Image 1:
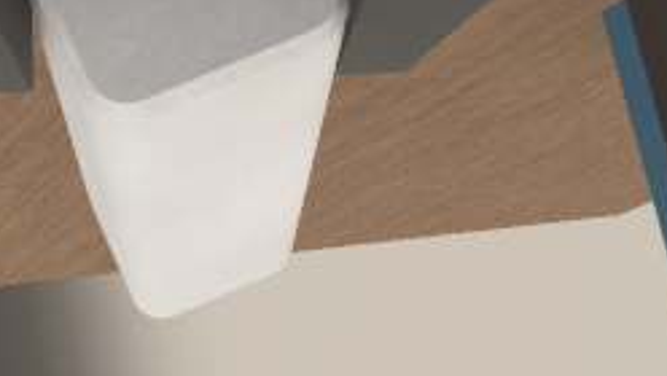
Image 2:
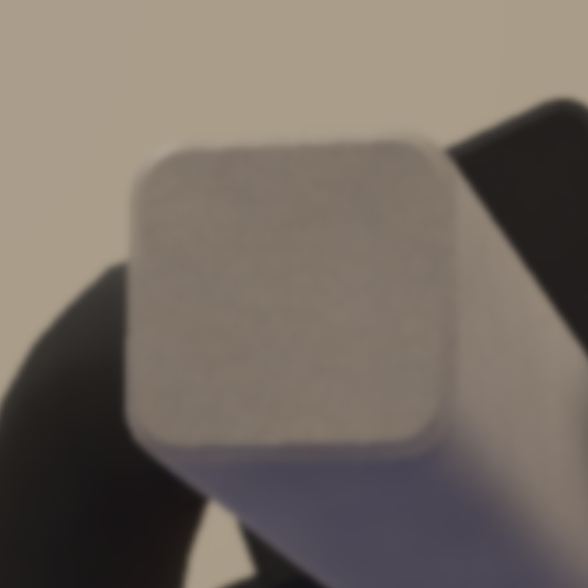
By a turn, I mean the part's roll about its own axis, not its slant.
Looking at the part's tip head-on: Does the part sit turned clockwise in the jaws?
Yes

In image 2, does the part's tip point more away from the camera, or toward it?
Toward

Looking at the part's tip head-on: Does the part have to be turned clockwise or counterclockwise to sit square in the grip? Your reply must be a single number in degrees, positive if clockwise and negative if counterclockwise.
-21
